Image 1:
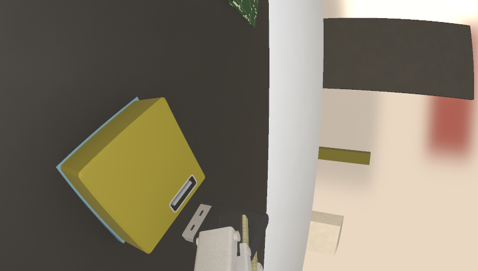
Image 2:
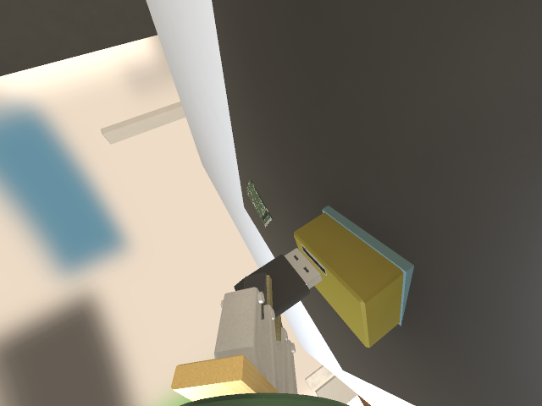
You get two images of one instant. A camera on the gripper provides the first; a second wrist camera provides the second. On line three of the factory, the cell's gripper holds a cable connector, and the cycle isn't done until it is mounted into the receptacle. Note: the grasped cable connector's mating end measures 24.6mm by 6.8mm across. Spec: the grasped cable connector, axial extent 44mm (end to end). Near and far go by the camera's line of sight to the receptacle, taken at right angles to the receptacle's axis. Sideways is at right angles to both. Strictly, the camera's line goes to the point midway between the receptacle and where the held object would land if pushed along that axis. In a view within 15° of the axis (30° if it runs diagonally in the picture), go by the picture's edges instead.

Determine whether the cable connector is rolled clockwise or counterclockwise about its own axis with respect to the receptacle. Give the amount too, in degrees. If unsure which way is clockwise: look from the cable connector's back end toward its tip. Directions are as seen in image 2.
Counterclockwise, 3°
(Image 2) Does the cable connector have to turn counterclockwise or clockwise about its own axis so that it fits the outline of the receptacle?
Clockwise
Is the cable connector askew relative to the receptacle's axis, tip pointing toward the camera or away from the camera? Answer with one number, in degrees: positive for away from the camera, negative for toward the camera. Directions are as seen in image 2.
-1
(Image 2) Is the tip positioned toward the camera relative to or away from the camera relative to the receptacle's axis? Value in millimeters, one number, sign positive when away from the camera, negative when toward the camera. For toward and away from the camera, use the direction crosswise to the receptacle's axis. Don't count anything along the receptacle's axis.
-17.0
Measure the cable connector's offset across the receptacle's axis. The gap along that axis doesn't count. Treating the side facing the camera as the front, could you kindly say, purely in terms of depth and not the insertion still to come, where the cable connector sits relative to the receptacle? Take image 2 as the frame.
In front of it
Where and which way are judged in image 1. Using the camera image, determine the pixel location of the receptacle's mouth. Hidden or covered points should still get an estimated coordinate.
(183, 193)
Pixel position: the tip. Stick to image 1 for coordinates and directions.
(193, 221)
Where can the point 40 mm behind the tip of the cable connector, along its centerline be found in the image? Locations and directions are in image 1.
(251, 235)
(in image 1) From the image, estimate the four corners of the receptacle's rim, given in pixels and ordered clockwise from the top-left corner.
(192, 175), (196, 183), (175, 211), (169, 204)
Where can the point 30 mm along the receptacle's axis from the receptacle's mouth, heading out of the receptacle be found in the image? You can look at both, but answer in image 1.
(223, 201)
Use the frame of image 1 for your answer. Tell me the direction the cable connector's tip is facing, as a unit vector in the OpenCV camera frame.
[-0.86, -0.01, 0.52]
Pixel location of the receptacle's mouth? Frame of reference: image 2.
(313, 259)
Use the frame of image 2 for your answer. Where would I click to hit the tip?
(308, 262)
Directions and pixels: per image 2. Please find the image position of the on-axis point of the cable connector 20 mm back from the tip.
(280, 282)
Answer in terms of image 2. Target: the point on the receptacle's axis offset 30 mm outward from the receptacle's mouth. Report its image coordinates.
(275, 285)
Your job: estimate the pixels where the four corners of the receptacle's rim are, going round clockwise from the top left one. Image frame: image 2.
(301, 244), (324, 268), (326, 275), (303, 250)
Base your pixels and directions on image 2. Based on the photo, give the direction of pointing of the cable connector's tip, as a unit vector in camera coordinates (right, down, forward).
[0.85, -0.50, 0.19]
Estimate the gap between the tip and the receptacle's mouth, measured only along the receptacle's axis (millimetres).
7.5 mm
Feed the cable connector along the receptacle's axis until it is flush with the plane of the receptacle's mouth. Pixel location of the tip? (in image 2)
(319, 255)
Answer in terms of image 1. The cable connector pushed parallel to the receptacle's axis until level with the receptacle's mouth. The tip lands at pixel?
(185, 219)
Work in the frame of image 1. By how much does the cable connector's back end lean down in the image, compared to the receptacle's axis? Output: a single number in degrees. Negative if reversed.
-1
